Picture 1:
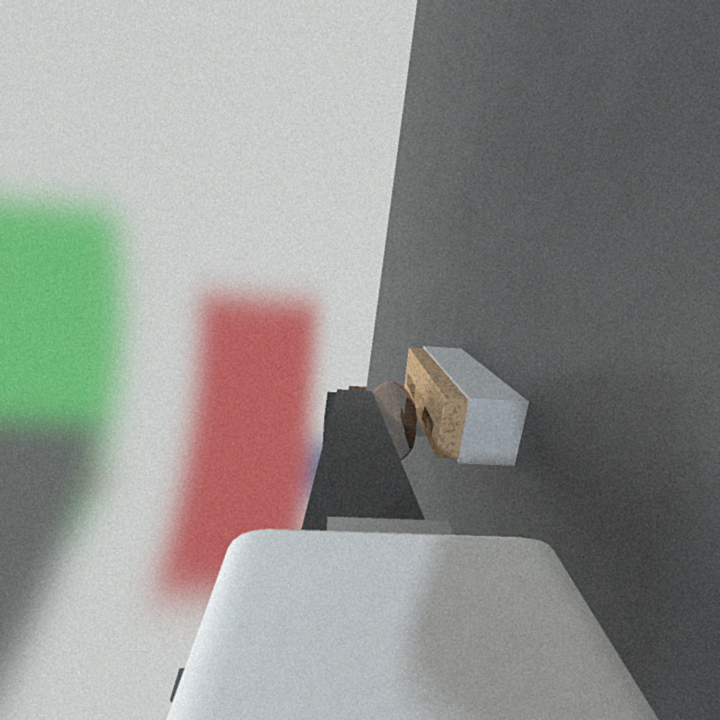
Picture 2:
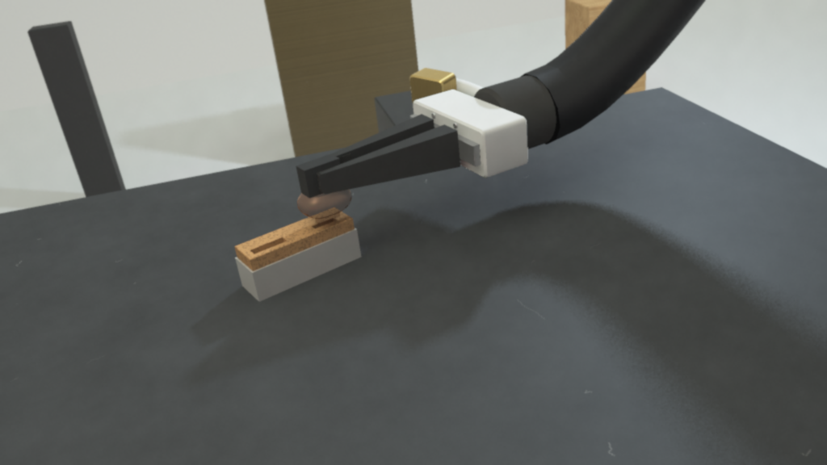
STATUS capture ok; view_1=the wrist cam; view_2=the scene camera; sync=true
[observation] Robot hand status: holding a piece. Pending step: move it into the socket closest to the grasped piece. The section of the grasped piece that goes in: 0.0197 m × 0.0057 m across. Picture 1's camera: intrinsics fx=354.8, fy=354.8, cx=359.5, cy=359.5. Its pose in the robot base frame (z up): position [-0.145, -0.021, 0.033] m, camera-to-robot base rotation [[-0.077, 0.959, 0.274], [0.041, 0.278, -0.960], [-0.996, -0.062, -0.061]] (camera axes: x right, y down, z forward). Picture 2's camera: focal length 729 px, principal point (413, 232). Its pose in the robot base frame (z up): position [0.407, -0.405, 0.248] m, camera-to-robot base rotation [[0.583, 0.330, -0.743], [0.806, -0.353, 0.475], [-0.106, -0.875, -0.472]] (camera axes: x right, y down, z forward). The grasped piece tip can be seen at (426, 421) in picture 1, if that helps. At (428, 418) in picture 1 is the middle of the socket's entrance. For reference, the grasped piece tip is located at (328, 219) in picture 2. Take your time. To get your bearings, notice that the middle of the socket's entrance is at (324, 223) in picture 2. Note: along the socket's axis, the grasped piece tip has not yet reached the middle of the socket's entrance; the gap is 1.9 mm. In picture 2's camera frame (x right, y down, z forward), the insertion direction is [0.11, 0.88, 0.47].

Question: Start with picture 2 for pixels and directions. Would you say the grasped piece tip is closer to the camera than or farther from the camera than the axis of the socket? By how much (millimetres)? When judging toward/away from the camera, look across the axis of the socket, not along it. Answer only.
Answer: Farther, 1.9 mm

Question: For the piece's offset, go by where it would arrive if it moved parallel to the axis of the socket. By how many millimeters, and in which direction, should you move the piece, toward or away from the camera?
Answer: 1.9 mm toward the camera

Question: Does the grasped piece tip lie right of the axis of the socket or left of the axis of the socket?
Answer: Right

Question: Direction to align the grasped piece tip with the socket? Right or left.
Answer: Left

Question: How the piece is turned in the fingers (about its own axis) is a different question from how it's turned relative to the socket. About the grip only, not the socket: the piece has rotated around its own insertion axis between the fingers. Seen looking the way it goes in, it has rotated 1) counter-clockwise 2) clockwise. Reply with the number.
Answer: 1

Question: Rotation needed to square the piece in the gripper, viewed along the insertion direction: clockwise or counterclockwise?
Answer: Clockwise

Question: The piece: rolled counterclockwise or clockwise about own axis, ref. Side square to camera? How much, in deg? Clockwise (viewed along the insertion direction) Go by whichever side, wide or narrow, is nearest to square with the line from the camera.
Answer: Counterclockwise, 25 degrees
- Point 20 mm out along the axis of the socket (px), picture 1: (388, 416)
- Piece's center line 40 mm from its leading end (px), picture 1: (345, 417)
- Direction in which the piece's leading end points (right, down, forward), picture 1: [1.00, 0.06, 0.06]
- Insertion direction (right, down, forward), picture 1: [1.00, 0.06, 0.06]
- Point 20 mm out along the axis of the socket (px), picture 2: (320, 200)
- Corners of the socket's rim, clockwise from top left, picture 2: (311, 226), (333, 217), (336, 220), (315, 228)
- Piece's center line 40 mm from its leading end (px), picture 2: (319, 173)
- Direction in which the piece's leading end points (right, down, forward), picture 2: [0.11, 0.88, 0.47]
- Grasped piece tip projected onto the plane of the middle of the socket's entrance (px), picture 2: (328, 221)
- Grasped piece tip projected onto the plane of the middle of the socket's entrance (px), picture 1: (430, 422)
